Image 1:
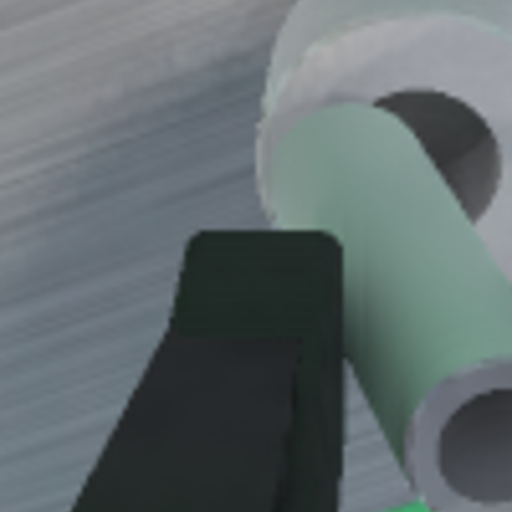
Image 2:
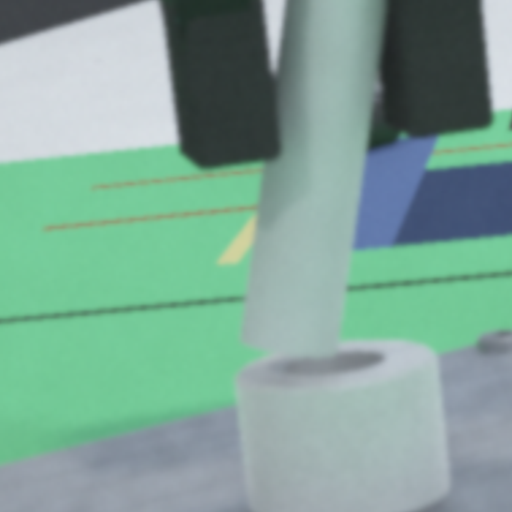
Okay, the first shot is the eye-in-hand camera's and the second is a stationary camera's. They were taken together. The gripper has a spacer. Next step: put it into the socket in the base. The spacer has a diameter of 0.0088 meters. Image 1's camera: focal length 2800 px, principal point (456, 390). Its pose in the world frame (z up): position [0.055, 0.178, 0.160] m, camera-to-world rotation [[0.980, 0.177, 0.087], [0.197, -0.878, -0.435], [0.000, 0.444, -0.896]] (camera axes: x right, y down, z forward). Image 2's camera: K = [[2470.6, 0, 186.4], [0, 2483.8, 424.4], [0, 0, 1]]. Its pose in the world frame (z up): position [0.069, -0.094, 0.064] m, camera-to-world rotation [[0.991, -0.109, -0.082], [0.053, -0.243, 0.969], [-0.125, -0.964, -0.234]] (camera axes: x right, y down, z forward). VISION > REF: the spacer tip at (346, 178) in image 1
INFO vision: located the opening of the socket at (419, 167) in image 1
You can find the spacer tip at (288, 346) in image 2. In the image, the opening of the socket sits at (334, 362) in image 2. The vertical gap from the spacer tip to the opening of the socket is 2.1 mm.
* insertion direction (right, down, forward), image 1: [0.00, -0.44, 0.90]
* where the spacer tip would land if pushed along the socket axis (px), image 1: (347, 164)
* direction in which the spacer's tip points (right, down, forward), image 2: [-0.13, 0.97, 0.21]
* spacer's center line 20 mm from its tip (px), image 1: (435, 334)
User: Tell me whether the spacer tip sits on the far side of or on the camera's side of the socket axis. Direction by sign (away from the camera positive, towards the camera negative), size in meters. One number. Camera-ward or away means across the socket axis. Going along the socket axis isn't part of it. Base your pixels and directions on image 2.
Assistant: -0.001
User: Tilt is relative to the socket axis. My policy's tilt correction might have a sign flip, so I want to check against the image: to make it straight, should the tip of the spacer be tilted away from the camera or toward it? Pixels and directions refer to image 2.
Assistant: The tip should be tilted away from the camera.
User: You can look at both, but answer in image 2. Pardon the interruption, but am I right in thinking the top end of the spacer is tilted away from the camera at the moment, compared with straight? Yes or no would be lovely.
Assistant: Yes
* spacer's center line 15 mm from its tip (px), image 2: (311, 178)
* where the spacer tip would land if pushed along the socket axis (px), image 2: (291, 369)
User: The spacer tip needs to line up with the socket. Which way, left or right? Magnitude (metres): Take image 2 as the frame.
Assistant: 0.004 m right
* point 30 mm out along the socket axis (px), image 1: (411, 411)
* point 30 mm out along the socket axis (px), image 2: (296, 24)
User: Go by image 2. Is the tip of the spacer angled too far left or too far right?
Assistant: Too far left
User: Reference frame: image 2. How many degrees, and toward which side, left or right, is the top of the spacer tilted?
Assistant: 14 degrees, right
